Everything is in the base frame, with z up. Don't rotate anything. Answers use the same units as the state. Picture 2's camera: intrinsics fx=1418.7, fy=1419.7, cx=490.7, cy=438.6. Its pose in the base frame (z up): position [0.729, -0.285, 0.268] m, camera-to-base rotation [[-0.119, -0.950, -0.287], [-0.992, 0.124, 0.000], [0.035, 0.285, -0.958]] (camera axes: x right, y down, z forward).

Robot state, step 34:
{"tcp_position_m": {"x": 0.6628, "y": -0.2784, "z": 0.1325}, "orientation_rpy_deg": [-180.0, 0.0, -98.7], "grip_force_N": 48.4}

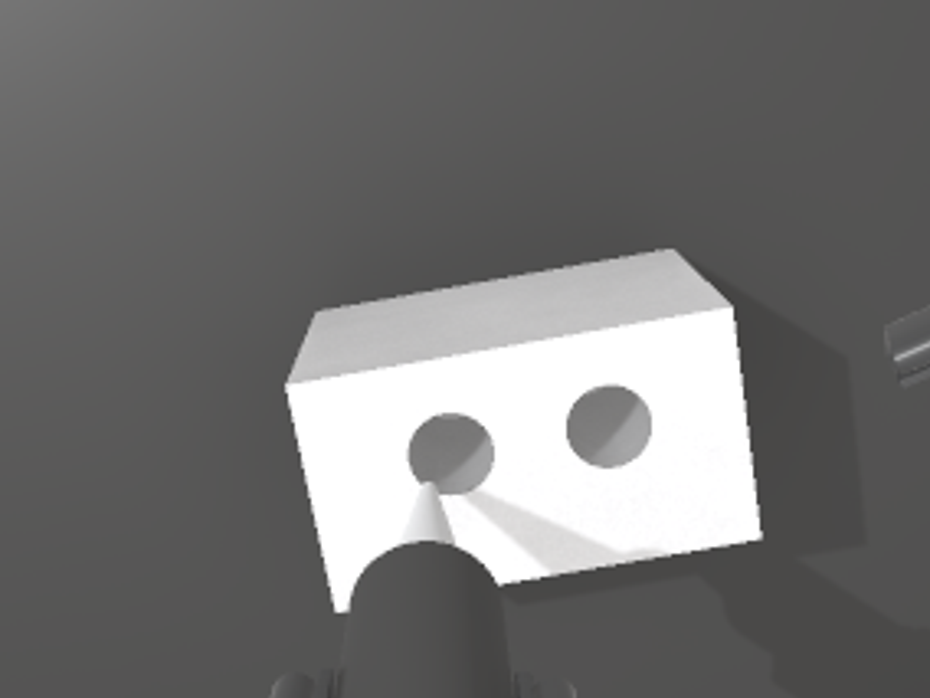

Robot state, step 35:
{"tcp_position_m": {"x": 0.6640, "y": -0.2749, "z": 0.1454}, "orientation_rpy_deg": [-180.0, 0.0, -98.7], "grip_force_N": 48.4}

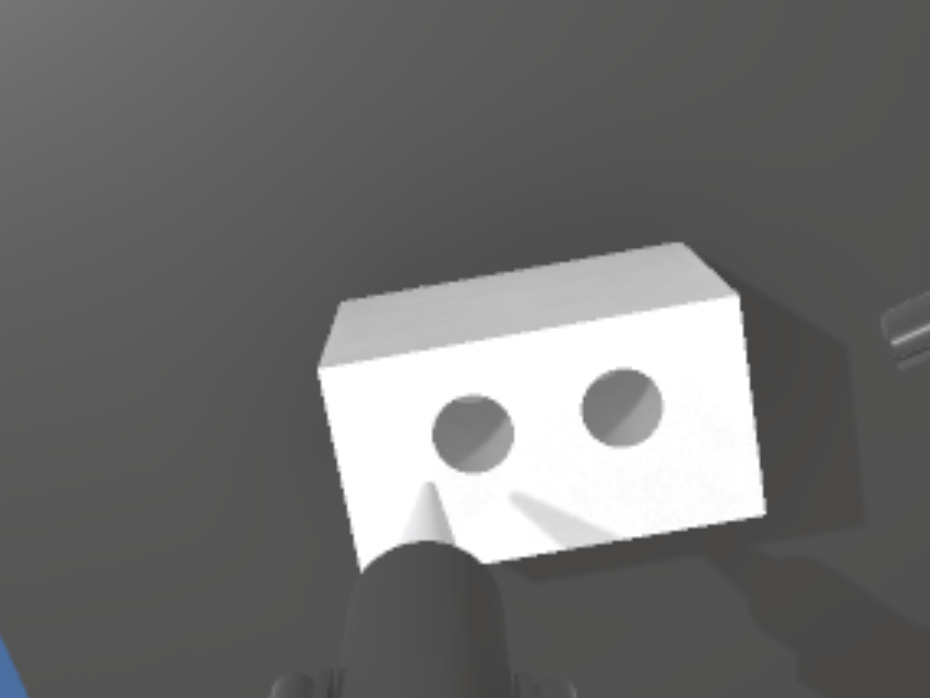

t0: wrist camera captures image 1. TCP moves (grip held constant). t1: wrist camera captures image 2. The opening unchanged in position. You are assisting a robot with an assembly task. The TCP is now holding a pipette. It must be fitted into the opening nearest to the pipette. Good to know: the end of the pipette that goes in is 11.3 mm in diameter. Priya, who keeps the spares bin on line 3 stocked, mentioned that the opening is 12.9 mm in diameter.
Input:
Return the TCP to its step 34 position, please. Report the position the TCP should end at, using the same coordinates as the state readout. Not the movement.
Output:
{"x": 0.6628, "y": -0.2784, "z": 0.1325}
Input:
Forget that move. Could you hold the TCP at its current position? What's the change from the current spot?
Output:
{"x": 0.0000, "y": 0.0000, "z": 0.0000}
